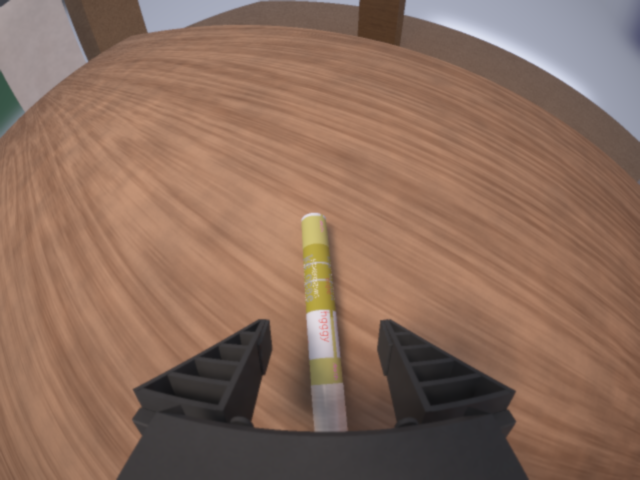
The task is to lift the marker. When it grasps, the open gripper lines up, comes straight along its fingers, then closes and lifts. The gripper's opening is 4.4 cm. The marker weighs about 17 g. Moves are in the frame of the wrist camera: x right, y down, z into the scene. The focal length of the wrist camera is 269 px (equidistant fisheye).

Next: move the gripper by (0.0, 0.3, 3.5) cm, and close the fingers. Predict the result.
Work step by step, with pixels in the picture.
Open fingertips: (282, 318) and (364, 318)
Their height above the table: 1.0 cm
Way in: clear.
The fingers overlap it by 1.6 cm from their tips.
Width at the pads: 1.6 cm
Once gripped, the pads press on it about 5° from head-on.
Weight: about 17 g
Center of mass: (322, 329)
The pads can hold that.
Answer: It's held firmly, and lifts cleanly.

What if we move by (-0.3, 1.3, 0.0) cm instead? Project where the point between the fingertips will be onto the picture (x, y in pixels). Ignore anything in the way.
(316, 363)

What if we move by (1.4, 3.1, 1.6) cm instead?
(351, 381)

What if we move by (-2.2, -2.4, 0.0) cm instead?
(270, 278)

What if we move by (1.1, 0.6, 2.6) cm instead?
(345, 328)

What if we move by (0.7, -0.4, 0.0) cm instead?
(341, 327)

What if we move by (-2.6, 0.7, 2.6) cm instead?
(273, 330)

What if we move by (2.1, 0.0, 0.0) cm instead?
(376, 334)
